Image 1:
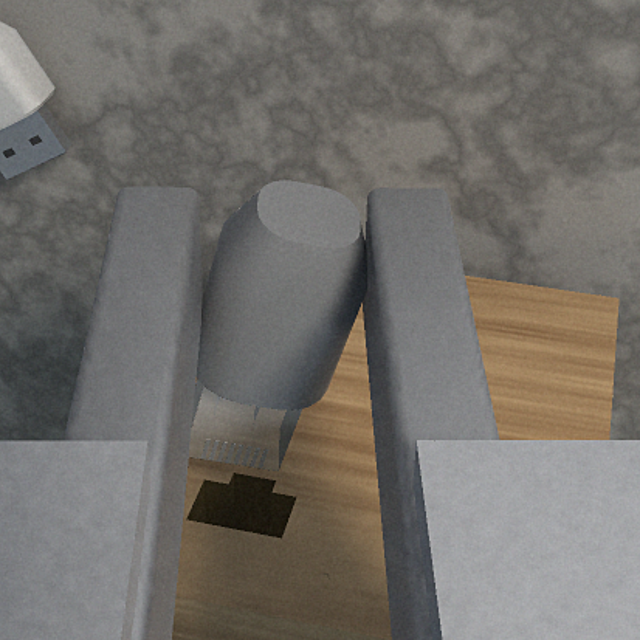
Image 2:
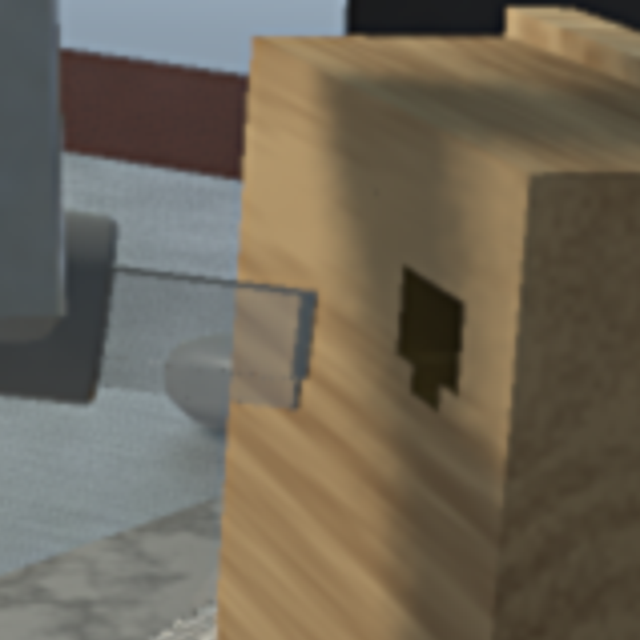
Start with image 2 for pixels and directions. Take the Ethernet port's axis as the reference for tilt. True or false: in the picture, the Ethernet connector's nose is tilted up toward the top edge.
False

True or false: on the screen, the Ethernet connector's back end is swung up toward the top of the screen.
True

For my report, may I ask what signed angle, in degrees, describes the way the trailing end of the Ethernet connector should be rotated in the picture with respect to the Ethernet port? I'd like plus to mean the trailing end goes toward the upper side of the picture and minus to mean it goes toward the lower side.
-8.9°

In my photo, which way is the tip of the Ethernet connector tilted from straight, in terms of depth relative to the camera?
Toward the camera

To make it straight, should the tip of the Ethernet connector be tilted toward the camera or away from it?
The tip should be tilted 13.5° away from the camera.

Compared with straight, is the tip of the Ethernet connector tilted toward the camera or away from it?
The tip is tilted 13.5° toward the camera.

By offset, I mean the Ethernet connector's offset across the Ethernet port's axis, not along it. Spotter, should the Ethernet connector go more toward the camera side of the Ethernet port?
No

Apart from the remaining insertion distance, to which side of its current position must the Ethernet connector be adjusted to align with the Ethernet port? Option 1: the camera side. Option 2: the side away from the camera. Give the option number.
2
